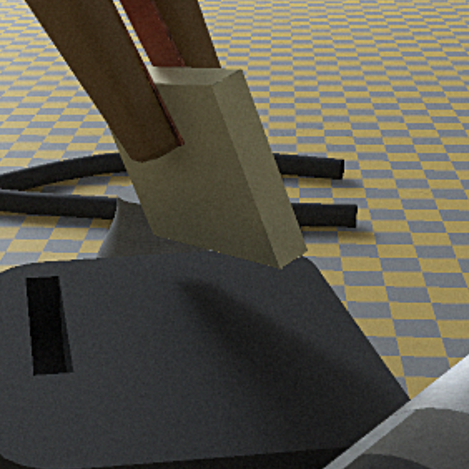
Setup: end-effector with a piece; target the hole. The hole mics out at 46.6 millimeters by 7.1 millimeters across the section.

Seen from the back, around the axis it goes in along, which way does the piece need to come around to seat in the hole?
Clockwise

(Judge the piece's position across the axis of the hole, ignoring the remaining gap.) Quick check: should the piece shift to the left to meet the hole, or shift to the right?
It should shift to the left.

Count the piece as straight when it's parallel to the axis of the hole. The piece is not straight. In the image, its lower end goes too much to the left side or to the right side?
right

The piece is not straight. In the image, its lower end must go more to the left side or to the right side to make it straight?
left

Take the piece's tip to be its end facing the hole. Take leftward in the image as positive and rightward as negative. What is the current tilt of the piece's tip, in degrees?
-20°

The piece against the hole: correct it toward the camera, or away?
toward the camera

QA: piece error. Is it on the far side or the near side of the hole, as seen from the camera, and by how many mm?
Far side, 11.1 mm

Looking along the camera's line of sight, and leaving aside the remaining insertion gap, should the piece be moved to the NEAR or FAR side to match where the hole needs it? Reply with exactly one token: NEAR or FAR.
NEAR
